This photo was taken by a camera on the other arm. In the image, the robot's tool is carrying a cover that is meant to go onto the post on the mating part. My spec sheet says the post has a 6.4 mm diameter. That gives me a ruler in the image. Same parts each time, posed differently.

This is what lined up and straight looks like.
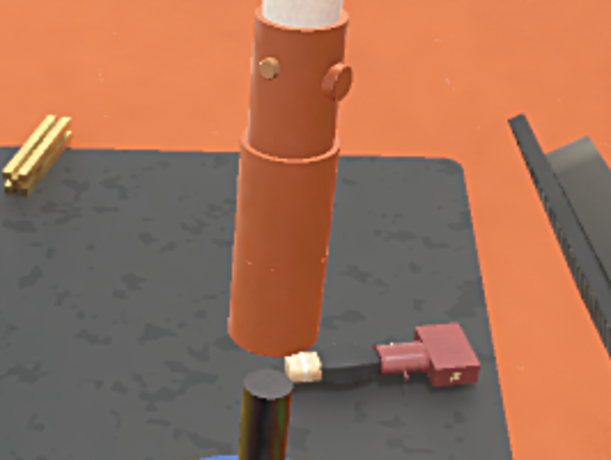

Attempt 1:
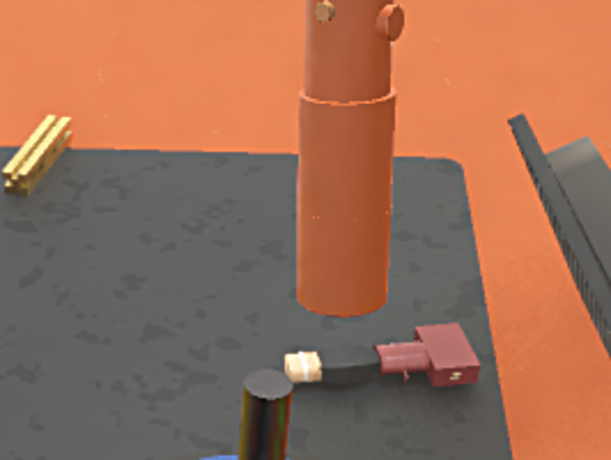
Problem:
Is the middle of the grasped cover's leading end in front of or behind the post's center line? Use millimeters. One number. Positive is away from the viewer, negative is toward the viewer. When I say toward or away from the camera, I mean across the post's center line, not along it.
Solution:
+4.5
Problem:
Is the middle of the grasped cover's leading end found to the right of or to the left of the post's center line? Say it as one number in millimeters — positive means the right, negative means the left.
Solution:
+8.0
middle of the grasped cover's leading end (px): x=341, y=299
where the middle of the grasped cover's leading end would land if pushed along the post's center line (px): x=332, y=370
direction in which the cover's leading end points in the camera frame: [0.06, 0.90, 0.43]

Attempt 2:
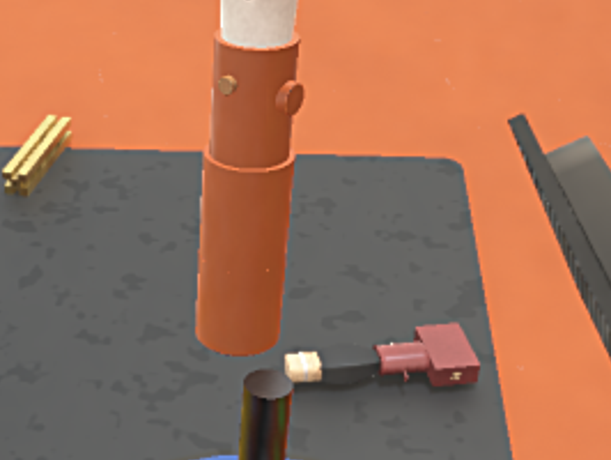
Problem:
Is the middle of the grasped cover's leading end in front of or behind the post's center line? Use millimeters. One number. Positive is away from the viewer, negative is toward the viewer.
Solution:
+7.7
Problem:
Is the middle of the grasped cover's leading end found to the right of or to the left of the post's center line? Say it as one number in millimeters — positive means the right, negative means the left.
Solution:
-4.6
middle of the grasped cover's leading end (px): x=237, y=334
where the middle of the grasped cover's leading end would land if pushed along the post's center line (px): x=236, y=346
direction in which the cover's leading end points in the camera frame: [0.00, 0.84, 0.54]

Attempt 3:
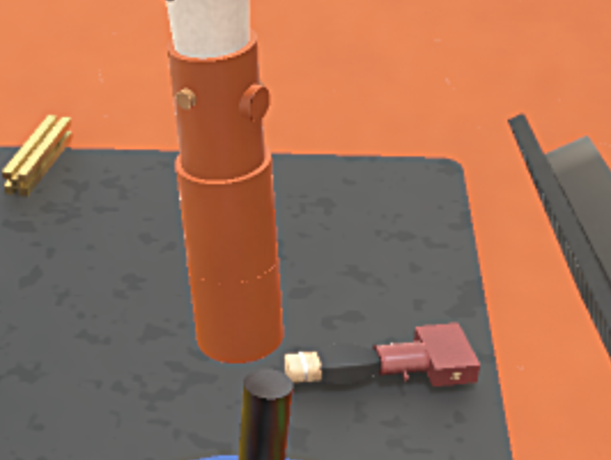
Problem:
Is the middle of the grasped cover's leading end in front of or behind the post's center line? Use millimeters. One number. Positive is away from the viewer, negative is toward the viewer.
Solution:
+2.9
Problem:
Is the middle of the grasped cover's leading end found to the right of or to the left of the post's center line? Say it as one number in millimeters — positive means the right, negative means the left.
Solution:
-4.1
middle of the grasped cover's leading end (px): x=240, y=337
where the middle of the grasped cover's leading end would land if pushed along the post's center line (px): x=238, y=367
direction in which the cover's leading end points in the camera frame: [0.14, 0.78, 0.60]

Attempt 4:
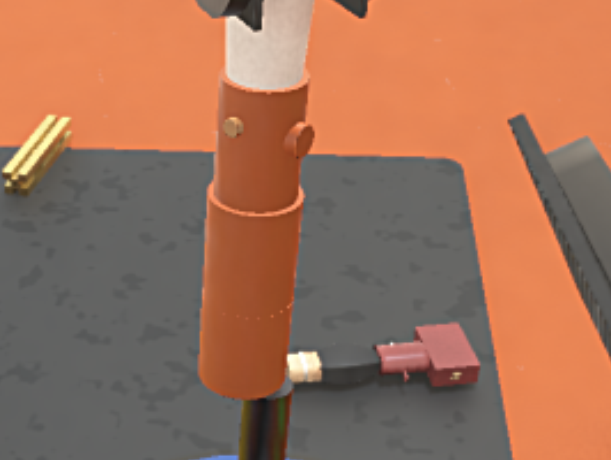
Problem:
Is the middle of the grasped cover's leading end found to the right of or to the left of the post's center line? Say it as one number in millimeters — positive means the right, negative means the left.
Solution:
-3.5
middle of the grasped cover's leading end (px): x=241, y=374
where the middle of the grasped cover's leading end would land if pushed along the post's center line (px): x=241, y=382
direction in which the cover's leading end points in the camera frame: [0.00, 0.82, 0.58]

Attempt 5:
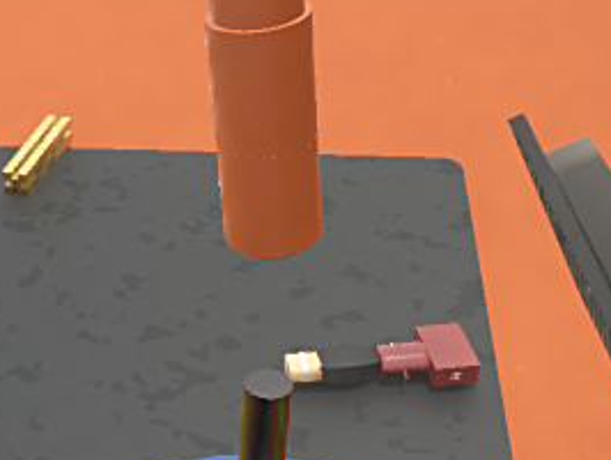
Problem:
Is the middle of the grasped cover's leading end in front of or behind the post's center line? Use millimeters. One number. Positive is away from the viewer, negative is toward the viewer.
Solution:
-3.2
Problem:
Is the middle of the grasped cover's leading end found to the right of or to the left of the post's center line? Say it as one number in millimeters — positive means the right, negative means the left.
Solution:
-0.9
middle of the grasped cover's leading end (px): x=273, y=234
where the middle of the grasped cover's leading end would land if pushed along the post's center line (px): x=259, y=398
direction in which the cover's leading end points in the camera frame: [0.14, 0.82, 0.56]

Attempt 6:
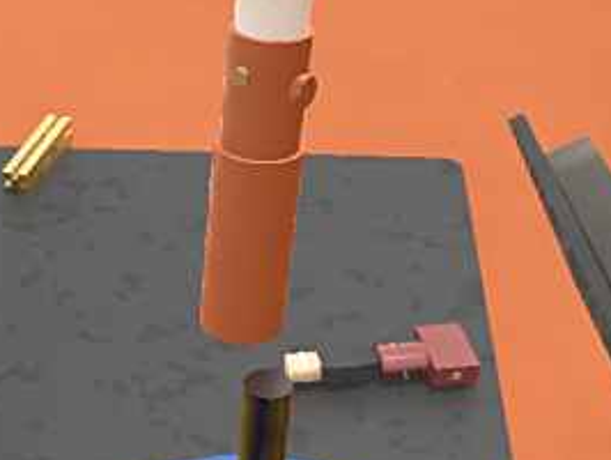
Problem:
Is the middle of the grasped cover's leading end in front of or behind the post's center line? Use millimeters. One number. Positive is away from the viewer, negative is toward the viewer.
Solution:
+9.2
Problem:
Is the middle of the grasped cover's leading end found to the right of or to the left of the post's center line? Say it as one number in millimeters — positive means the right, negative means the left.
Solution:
-4.2
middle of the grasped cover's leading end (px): x=241, y=323
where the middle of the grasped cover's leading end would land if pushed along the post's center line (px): x=239, y=340
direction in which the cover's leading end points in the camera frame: [-0.02, 0.82, 0.57]

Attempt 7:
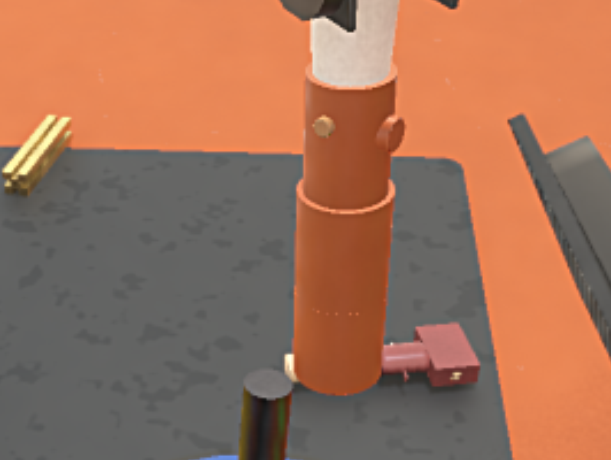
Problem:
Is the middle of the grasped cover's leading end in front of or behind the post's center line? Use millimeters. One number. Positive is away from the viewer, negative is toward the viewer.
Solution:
+1.9
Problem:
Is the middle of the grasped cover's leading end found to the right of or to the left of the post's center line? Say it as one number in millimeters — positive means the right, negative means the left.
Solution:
+8.5
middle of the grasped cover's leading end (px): x=336, y=369
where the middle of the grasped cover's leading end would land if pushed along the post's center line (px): x=335, y=382
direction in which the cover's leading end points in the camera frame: [0.07, 0.80, 0.59]
